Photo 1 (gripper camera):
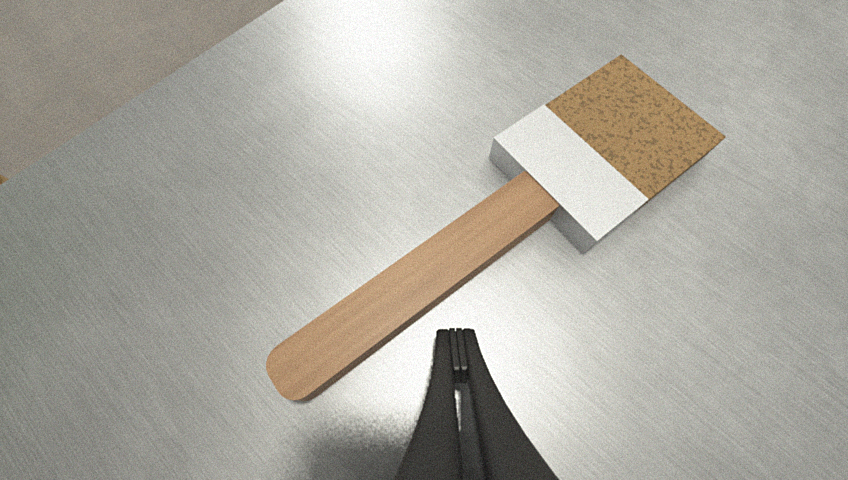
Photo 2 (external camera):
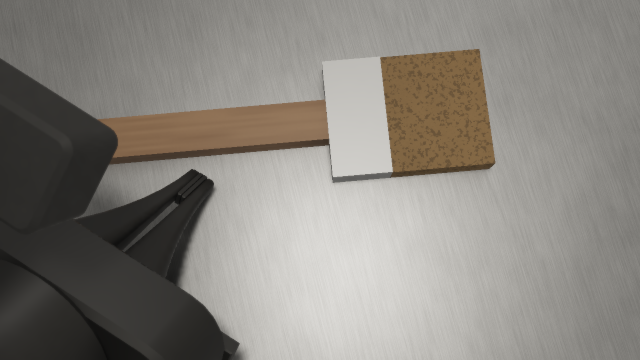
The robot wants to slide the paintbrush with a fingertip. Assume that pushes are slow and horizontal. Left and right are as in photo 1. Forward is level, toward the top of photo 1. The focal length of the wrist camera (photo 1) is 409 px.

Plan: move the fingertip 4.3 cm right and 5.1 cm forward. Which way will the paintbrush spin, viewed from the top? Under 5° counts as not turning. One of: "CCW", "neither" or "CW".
neither

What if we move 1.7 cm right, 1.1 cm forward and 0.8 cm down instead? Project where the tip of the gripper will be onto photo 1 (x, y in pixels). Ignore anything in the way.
[502, 307]

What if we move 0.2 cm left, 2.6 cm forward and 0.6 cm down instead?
[447, 264]
